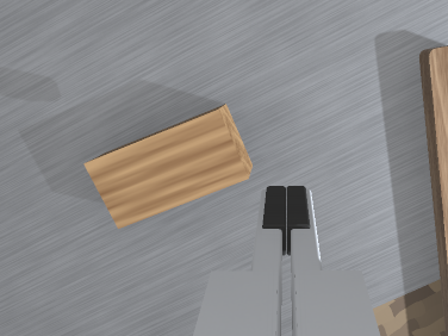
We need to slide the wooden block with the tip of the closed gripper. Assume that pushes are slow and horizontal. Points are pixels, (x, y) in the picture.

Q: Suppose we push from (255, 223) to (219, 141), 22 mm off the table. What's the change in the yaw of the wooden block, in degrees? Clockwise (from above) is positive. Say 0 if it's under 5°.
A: -33
